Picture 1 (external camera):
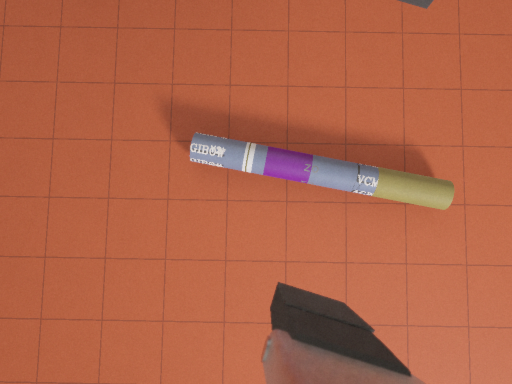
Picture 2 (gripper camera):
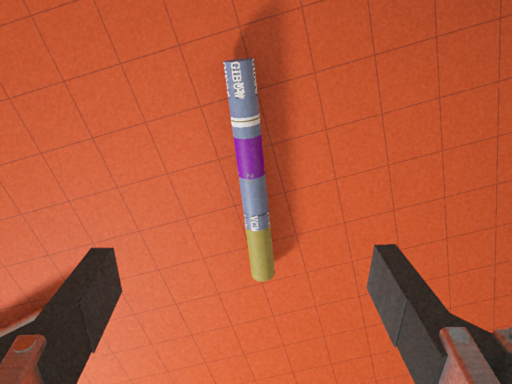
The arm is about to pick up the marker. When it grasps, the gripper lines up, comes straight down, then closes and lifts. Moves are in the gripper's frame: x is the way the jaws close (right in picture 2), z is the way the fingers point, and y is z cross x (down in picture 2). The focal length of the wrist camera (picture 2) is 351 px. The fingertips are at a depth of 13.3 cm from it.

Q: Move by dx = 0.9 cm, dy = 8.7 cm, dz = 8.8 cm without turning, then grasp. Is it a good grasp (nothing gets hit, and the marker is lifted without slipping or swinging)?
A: No.

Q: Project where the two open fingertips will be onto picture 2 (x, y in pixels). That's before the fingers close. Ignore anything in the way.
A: (190, 290) and (324, 288)

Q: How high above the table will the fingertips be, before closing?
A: 0.8 cm

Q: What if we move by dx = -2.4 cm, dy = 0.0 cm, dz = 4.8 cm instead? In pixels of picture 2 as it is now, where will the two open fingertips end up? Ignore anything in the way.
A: (101, 209) and (292, 208)

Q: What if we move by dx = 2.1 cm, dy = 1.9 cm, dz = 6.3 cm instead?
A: (197, 226) and (365, 224)

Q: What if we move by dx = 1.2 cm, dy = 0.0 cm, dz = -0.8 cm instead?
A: (145, 283) and (409, 279)

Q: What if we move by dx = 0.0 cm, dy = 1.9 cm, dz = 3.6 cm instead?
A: (148, 254) and (341, 252)

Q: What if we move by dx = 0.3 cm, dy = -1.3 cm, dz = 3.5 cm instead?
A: (145, 197) and (356, 195)

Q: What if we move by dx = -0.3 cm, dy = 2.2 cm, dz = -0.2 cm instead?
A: (117, 317) and (355, 313)

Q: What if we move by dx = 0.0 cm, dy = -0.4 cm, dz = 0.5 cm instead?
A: (120, 252) and (367, 249)

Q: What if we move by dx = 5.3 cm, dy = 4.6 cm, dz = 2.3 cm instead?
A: (256, 313) and (445, 310)
